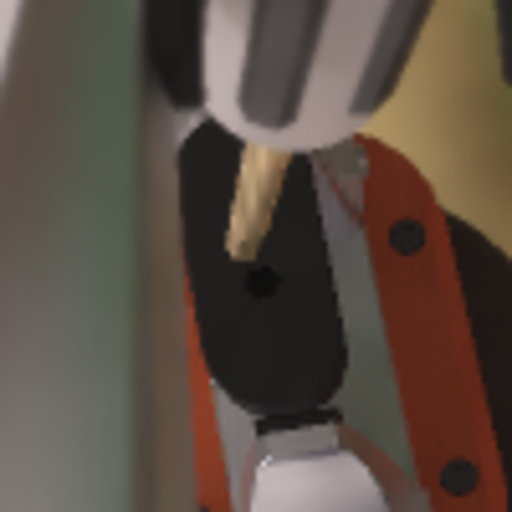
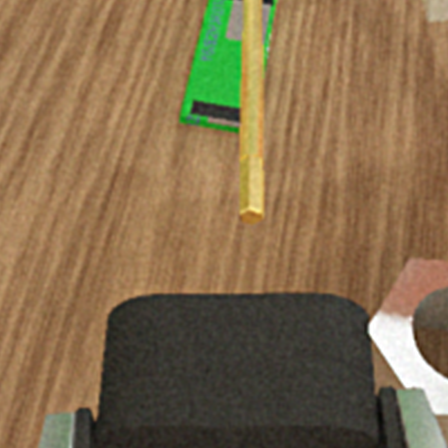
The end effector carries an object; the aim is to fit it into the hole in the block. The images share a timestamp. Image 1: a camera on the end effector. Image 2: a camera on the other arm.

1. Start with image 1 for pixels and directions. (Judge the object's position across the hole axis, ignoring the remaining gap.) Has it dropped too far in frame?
No
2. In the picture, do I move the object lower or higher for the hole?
Move it lower in the picture.
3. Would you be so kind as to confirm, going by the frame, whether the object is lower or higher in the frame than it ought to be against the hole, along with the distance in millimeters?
Higher, 1.0 mm
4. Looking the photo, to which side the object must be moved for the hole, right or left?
Right
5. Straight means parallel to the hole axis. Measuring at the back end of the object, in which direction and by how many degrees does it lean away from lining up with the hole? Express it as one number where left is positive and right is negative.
-6.4°
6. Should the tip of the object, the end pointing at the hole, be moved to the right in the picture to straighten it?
Yes
